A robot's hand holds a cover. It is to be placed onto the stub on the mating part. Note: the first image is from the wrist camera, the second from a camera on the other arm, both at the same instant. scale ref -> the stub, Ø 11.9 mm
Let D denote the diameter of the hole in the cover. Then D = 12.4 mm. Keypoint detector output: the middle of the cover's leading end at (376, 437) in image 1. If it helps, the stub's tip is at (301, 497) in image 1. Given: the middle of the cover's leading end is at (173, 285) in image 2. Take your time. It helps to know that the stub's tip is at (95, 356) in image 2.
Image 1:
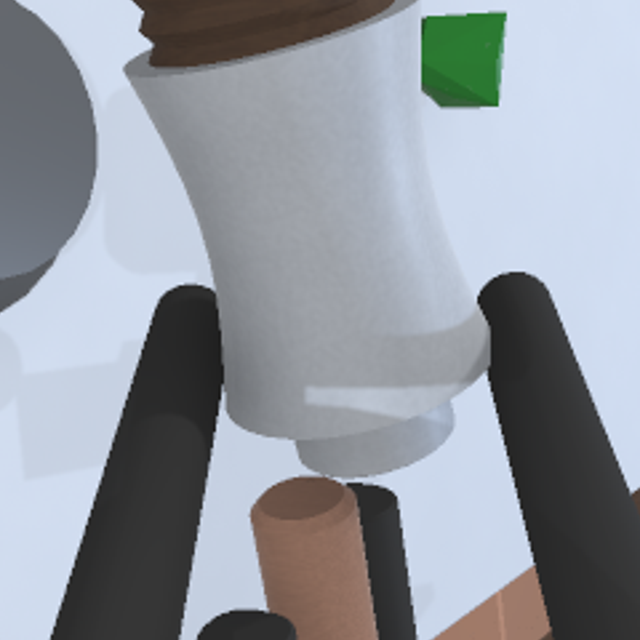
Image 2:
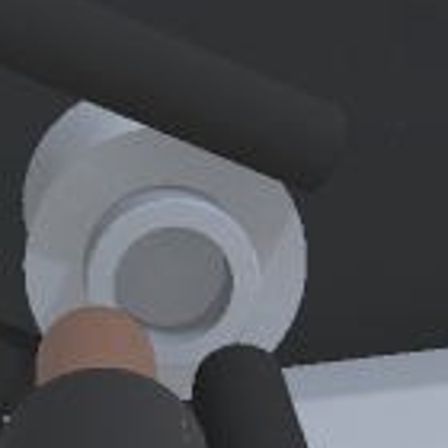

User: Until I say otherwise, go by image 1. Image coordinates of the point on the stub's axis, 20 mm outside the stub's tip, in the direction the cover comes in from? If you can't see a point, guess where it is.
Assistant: (273, 331)
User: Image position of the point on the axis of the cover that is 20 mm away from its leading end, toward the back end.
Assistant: (334, 273)
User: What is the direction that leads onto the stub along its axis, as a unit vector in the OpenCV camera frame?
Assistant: [0.14, 0.91, 0.38]
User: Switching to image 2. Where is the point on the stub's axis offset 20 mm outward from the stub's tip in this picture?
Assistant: (92, 291)
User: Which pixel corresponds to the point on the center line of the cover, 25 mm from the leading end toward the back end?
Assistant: (153, 236)
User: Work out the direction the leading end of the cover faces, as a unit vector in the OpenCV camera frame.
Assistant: [0.04, 0.27, -0.96]
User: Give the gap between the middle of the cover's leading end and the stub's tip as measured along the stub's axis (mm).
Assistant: 4 mm
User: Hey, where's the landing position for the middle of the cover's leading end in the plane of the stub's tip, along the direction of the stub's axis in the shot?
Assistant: (175, 297)
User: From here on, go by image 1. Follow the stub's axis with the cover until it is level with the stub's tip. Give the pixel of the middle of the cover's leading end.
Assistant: (380, 465)
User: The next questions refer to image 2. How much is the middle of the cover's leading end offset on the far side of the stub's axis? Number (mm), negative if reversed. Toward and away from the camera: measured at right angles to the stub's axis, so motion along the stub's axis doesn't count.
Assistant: -5
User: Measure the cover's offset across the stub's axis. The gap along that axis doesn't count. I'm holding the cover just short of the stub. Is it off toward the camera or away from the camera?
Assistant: It's off toward the camera.
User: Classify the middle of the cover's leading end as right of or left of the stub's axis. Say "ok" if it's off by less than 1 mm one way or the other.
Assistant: right
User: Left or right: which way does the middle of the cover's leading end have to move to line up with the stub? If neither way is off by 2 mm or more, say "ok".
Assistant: left
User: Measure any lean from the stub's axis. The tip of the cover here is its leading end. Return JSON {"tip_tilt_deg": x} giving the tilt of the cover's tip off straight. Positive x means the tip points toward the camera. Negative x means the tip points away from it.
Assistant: {"tip_tilt_deg": 5.3}
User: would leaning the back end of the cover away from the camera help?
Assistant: no
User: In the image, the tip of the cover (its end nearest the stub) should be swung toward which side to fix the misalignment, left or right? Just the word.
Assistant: left
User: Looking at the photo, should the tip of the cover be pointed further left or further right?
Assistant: It should be pointed further left.
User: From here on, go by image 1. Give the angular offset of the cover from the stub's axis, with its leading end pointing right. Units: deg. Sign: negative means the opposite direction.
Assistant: +5.7
